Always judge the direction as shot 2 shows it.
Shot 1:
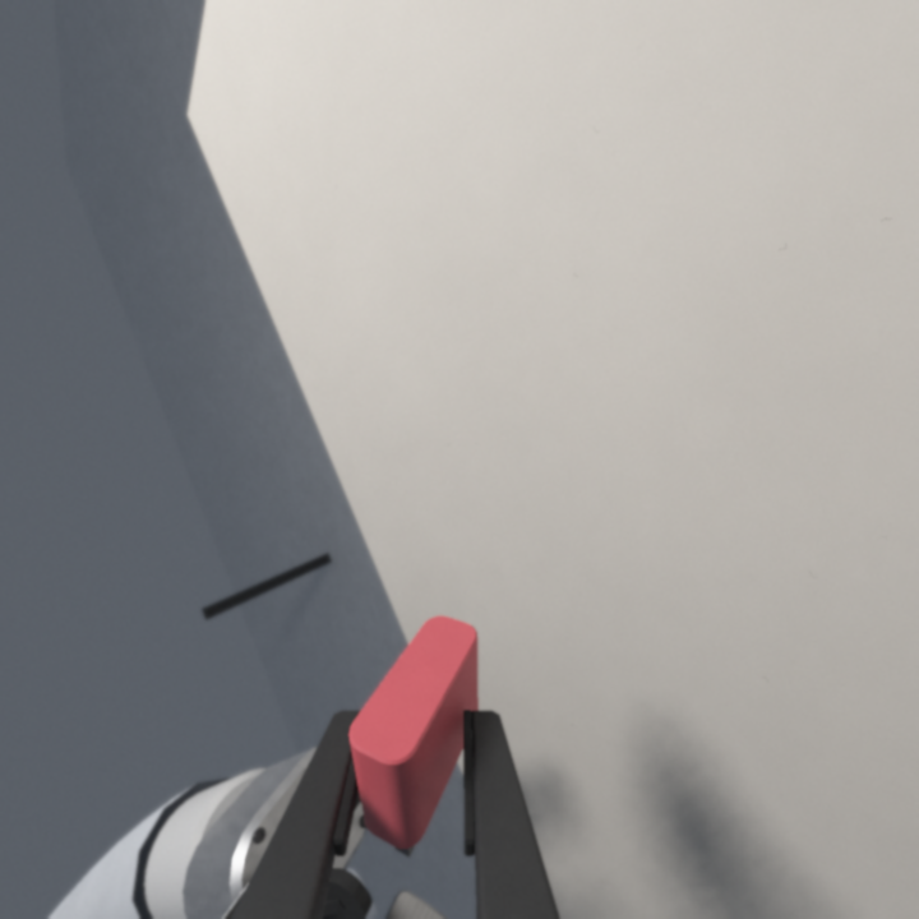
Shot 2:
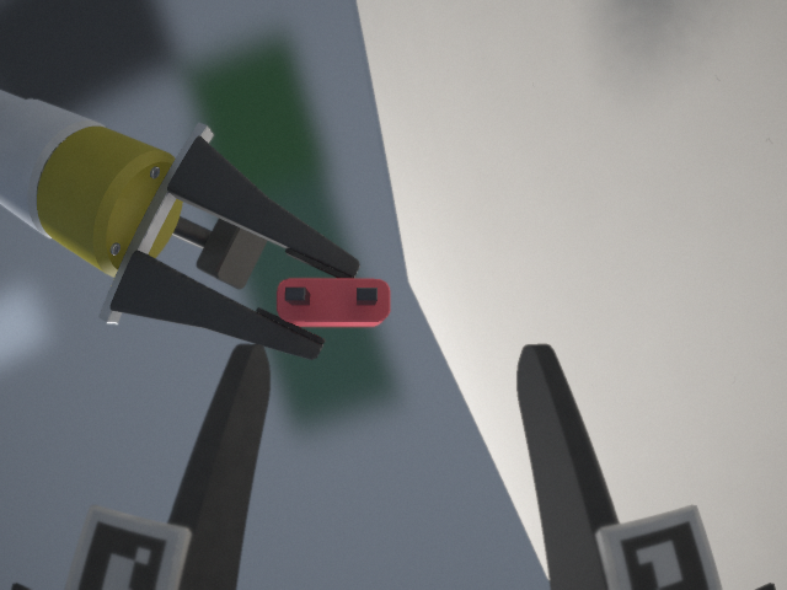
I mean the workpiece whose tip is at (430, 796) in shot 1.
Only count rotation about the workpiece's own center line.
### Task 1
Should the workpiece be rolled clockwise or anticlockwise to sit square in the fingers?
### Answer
clockwise

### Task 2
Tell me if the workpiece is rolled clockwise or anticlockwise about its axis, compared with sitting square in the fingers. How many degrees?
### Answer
24.9° anticlockwise
